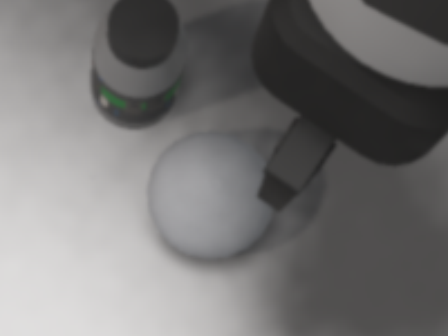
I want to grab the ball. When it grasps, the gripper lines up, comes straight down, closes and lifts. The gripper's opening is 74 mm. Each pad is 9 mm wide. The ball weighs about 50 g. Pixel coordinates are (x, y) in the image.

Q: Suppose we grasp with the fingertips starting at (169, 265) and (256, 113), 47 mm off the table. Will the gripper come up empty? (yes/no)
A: yes
